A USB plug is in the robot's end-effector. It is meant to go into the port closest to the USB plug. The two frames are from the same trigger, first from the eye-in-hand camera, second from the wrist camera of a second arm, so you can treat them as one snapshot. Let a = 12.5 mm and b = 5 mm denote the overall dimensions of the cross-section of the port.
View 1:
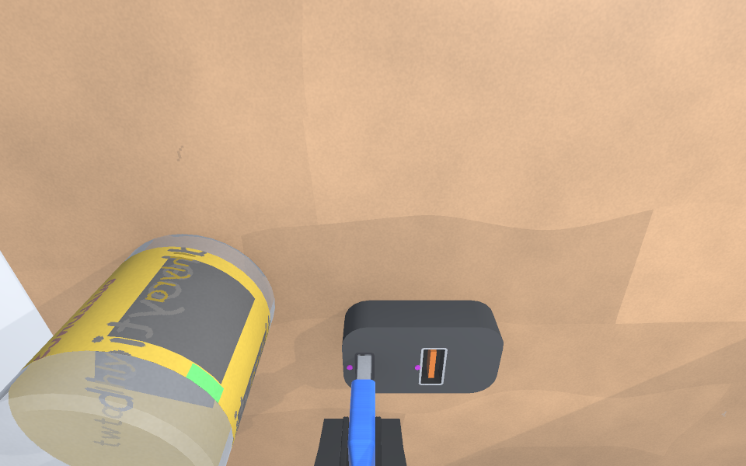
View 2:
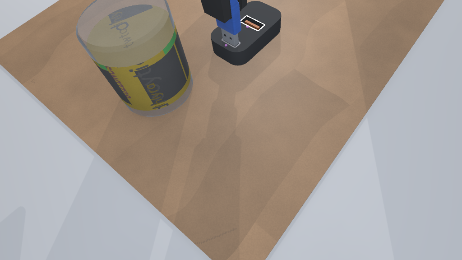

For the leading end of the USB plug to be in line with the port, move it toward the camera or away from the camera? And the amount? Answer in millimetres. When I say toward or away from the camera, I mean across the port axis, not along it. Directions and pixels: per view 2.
0.0 mm
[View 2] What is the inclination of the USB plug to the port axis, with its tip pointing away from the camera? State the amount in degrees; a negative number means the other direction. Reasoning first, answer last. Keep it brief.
Tip at [230, 41]
10 mm back along its center line: [229, 30]
If it were straight, that would be at [229, 30]
The difference has a component of 0.0 px toward the camera
At about 0.98 px/mm, that's 0.0 / 0.98 = 0.0 mm
Its rear end leans asin(0.0 / 10) = 0° that way
So: 0
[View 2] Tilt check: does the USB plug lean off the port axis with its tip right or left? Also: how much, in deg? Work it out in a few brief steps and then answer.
Tip at [230, 41]
10 mm back along its center line: [229, 30]
If it were straight, that would be at [229, 30]
The difference has a component of 0.0 px right
At about 1.44 px/mm, that's 0.0 / 1.44 = 0.0 mm
Its rear end leans asin(0.0 / 10) = 0° that way
So: 0 degrees
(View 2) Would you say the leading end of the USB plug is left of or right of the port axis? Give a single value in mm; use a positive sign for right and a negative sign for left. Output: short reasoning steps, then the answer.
Tip at [230, 41], port at [230, 41]
Gap along the axis ≈ 0.2 mm
Pushed straight in, it lands at [230, 41]
Its miss has a component of 0.1 px left
Scale that way ≈ 1.38 px/mm
Offset = 0.1 / 1.38 = 0.1 mm
So: -0.1
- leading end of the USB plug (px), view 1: [364, 367]
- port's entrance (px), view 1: [364, 367]
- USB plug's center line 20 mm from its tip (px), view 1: [363, 419]
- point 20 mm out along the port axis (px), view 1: [363, 418]
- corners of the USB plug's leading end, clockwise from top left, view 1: [357, 355], [370, 355], [371, 378], [358, 378]
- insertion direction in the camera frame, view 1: [0.00, -0.50, 0.86]
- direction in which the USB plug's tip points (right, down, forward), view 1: [0.00, -0.50, 0.86]
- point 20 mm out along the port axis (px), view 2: [227, 18]
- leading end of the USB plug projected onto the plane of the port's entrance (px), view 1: [364, 366]
